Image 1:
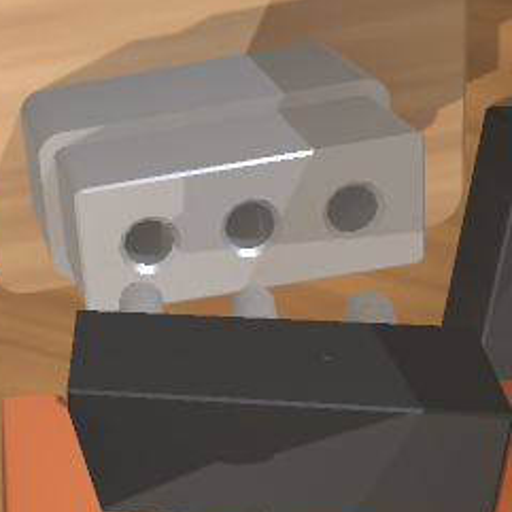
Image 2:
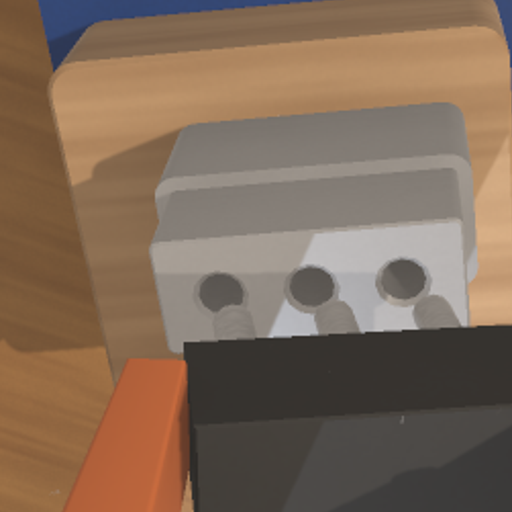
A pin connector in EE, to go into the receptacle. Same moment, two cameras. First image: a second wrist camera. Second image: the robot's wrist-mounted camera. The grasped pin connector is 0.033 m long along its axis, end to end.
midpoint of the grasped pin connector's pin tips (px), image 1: (252, 305)
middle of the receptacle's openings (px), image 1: (251, 228)
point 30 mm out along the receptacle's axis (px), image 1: (334, 335)
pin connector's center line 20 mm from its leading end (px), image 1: (265, 394)
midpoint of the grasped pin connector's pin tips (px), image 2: (333, 317)
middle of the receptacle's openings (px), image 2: (311, 289)
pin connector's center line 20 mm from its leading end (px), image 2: (364, 403)
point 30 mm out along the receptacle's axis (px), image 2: (296, 417)
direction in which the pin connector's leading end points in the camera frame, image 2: [-0.19, -0.45, 0.88]
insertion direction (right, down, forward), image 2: [0.01, -0.48, 0.88]
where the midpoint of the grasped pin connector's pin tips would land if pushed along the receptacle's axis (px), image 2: (338, 265)
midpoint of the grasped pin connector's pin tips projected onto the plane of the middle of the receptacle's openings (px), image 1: (220, 258)
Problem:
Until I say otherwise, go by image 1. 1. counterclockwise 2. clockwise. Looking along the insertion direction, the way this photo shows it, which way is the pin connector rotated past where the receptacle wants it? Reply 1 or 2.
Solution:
2
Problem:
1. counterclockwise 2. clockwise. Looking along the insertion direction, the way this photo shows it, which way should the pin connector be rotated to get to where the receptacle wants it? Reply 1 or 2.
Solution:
1
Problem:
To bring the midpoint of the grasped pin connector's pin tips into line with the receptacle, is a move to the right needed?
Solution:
yes
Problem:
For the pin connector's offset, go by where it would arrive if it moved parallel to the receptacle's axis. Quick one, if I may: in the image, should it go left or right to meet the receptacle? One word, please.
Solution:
right
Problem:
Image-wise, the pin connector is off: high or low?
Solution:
Low
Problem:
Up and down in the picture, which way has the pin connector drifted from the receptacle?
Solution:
Down
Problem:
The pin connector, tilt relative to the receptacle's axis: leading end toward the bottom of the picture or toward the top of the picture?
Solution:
up
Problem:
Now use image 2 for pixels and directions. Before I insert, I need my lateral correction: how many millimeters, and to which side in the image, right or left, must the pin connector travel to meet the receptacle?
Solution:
3.1 mm, left
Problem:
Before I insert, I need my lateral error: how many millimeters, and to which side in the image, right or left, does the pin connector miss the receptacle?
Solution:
3.1 mm, right
